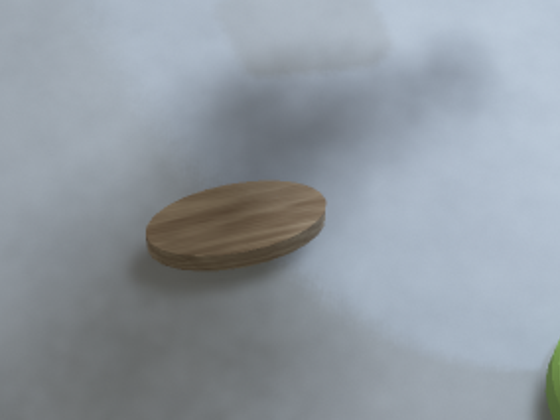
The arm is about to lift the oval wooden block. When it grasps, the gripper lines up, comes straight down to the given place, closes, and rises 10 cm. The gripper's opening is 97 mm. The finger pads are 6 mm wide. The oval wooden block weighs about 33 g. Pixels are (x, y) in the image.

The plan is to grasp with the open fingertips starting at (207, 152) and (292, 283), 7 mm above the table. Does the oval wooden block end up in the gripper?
Yes
